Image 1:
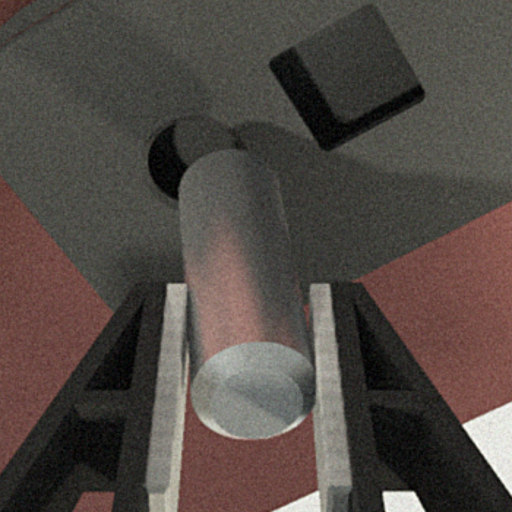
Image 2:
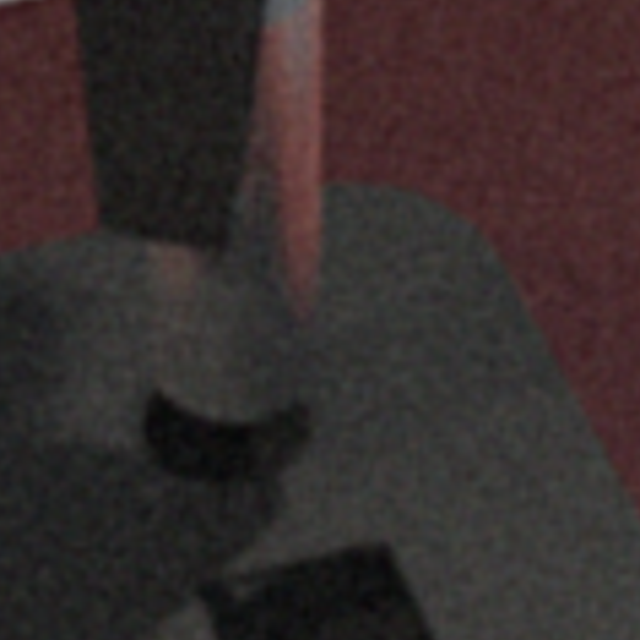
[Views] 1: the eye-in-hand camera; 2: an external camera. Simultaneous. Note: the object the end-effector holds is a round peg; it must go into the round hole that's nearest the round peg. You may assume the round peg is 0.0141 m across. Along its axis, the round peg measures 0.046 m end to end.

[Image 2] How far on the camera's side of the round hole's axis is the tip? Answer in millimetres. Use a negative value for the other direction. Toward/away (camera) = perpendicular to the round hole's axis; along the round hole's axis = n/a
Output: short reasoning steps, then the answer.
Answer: Image 2: tip at [237, 375], round hole at [223, 418]
Image 1: tip at [228, 186], round hole at [194, 165]
Let g be the gap along the axis, d the offset away from image 2's camera, and s the offset to the right in image 2
s ≈ 1.1 mm
In image 2 it looks 3.6 mm out along the axis: 0.71 g + 0.71 d = 3.6
In image 1 it looks 4.7 mm across the axis (right is positive): -0.97 d - 0.22 s = 4.7
Solving: g = 10.2 mm, d = -5.1 mm
So: 5.1
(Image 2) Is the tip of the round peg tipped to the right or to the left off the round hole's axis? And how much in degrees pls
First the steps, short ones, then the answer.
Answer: Tip at [237, 375]
10 mm back along its center line: [234, 290]
If it were straight, that would be at [240, 286]
The difference has a component of 5.8 px to the left
At about 12.23 px/mm, that's 5.8 / 12.23 = 0.5 mm
Its back end leans asin(0.5 / 10) = 3° that way, so its tip points to the right
So: 3 degrees right
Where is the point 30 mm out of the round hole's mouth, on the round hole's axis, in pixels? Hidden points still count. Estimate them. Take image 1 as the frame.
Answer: [192, 275]
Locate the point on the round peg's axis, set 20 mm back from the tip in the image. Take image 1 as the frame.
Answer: [238, 266]
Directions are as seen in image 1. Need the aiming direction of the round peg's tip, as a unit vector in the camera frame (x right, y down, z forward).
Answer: [-0.08, -0.55, 0.83]
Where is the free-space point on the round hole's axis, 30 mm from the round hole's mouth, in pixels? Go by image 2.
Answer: [232, 152]
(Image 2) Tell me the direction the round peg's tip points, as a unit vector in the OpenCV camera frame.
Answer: [0.03, 0.59, 0.80]
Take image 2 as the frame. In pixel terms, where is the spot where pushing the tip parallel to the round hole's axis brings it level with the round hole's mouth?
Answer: [233, 461]
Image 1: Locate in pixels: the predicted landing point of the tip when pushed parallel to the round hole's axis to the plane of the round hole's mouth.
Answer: [227, 152]
